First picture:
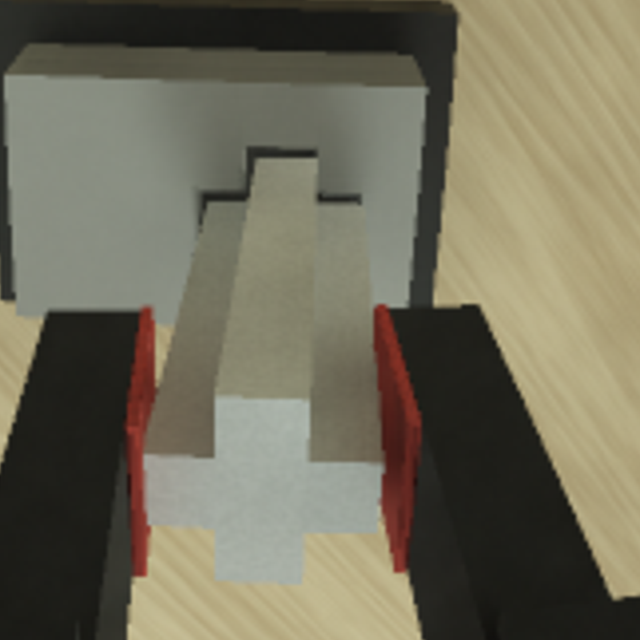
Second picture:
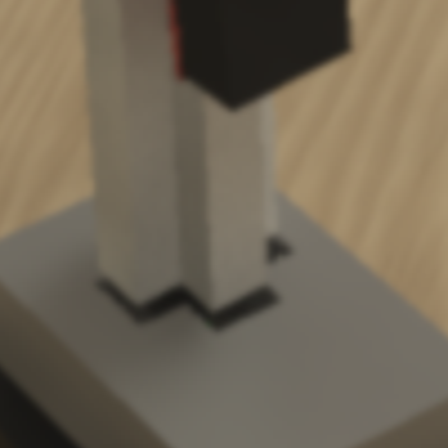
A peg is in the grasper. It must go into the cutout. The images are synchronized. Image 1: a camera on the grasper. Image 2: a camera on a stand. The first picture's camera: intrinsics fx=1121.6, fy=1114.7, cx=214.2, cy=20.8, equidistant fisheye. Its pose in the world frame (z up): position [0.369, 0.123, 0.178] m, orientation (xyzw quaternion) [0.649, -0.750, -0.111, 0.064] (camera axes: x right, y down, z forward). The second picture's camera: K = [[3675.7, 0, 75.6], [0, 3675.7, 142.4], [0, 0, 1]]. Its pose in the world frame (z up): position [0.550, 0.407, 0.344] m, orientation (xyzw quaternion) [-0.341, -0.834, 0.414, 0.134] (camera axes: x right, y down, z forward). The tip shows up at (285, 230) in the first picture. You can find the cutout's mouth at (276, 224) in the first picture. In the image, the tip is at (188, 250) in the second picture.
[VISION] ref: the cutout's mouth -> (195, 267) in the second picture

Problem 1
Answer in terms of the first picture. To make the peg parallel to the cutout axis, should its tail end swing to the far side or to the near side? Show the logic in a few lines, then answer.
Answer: Tip at (285, 230)
50 mm back along its center line: (268, 413)
If it were straight, that would be at (289, 423)
The difference has a component of 10.1 px to the near side
At about 7.43 px/mm, that's 10.1 / 7.43 = 1.4 mm
Its tail end leans asin(1.4 / 50) = 2° that way, so its tip points to the far side
=> Far side
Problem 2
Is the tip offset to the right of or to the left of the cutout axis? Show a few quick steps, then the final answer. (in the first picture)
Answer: Tip at (285, 230), cutout at (276, 224)
Gap along the axis ≈ 2.1 mm
Pushed straight in, it lands at (285, 224)
Its miss has a component of 8.8 px right
Scale that way ≈ 6.68 px/mm
Offset = 8.8 / 6.68 = 1.3 mm
=> Right
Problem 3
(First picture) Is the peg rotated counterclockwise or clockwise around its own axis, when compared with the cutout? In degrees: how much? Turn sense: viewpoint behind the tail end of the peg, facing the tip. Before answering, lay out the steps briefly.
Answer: Across its tip, its midline runs from (208, 228) to (363, 231)
Matched to the cutout, that would run from (208, 226) to (363, 233)
So it's rolled about 1° counterclockwise
=> 1° counterclockwise
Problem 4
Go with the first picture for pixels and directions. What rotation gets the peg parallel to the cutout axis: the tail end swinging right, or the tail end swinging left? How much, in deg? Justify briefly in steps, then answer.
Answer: Tip at (285, 230)
50 mm back along its center line: (268, 413)
If it were straight, that would be at (289, 423)
The difference has a component of 20.5 px left
At about 9.31 px/mm, that's 20.5 / 9.31 = 2.2 mm
Its tail end leans asin(2.2 / 50) = 3° that way, so its tip points right
=> 3° right
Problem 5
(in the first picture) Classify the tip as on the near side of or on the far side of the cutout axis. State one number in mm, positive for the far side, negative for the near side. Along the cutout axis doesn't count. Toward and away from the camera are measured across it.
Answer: -0.1
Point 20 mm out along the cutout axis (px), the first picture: (276, 287)
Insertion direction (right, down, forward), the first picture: [0.05, -0.25, 0.97]
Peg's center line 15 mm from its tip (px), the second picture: (184, 166)
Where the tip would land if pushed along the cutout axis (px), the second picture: (189, 262)
